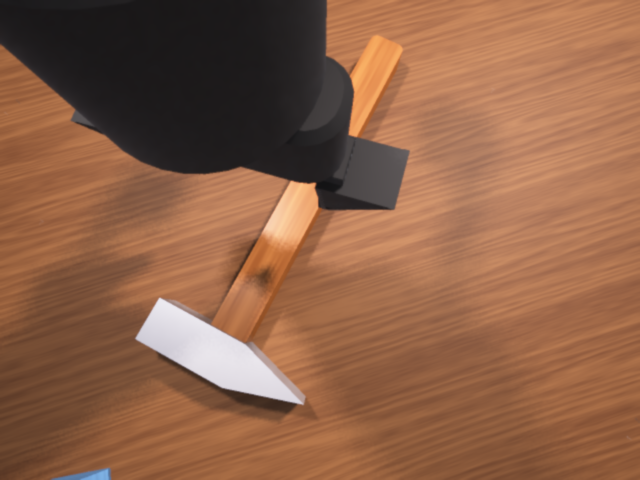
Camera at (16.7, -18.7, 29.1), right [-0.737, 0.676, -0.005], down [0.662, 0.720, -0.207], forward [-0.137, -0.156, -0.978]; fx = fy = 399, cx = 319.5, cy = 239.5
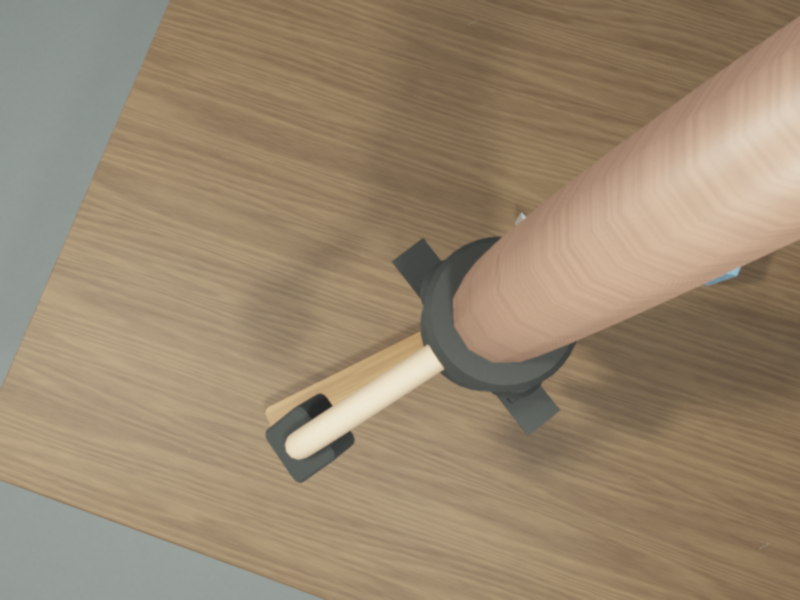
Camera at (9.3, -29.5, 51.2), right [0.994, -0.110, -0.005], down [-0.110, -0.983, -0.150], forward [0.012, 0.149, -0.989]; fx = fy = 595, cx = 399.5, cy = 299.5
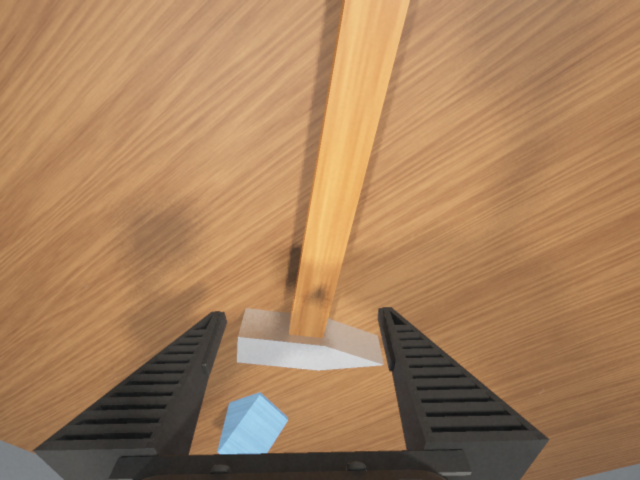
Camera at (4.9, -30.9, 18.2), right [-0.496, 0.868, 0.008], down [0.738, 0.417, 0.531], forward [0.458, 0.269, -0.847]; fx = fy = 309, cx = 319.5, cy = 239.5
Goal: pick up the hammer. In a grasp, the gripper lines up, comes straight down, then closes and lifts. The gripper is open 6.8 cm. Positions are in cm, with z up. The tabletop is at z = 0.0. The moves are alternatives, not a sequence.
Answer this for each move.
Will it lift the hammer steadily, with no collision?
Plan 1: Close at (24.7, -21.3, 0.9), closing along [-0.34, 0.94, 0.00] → No
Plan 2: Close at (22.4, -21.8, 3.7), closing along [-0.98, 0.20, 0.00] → No
